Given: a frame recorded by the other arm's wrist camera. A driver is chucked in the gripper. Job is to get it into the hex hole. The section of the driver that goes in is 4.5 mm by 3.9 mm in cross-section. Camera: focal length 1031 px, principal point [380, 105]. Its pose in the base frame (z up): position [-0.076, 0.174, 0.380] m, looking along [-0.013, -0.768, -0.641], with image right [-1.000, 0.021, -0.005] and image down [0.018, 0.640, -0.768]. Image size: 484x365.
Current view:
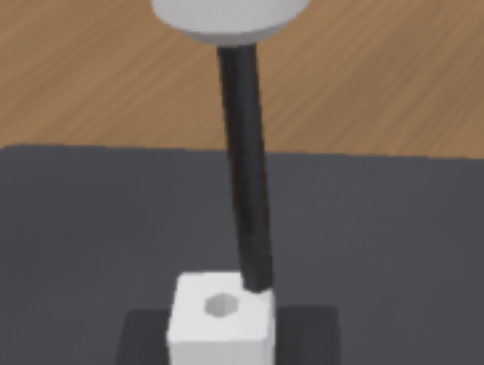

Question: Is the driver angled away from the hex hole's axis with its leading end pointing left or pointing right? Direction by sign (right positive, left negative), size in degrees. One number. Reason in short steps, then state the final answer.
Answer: Leading end at [258, 285]
30 mm back along its center line: [240, 86]
If it were straight, that would be at [242, 87]
The difference has a component of 2.4 px left
At about 8.63 px/mm, that's 2.4 / 8.63 = 0.3 mm
Its back end leans asin(0.3 / 30) = 1° that way, so its leading end points right
=> 1
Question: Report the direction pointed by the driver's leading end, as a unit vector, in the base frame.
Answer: [0.00, 0.16, -0.99]
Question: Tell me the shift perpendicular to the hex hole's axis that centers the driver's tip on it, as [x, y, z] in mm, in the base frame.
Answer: [5.1, 0.0, 0.1]
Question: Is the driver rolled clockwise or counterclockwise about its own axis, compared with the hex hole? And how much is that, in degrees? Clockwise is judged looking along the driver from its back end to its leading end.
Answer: Can't tell exactly from this view: somewhere between 15 degrees clockwise and 13 degrees counterclockwise. A closer look or another angle would help.
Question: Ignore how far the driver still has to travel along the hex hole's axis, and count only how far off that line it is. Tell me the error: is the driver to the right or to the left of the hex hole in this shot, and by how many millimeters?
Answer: To the right, 5.0 millimeters
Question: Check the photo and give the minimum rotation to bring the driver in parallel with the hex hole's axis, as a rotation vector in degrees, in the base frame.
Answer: [0, -1, 0]
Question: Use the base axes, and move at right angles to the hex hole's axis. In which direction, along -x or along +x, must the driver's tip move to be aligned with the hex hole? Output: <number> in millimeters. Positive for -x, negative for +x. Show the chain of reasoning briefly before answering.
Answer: Move right ≈ -5.0 mm, along [-0.99, -0.15, -0.03]
Move farther from the camera ≈ 0.7 mm, along [0.16, -0.98, -0.15]
x: -5.0 × -0.99 + 0.7 × 0.16 = 5.1 mm
=> -5.1
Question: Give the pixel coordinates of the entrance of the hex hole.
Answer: [221, 305]
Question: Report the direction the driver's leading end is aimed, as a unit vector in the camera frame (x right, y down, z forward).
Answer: [0.01, 0.86, 0.51]
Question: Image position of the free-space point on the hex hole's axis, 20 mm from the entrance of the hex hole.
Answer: [208, 181]
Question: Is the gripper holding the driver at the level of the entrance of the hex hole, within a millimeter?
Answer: No
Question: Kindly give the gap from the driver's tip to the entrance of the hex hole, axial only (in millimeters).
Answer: 3.4 mm
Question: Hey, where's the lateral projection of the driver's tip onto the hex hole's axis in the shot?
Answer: [219, 285]
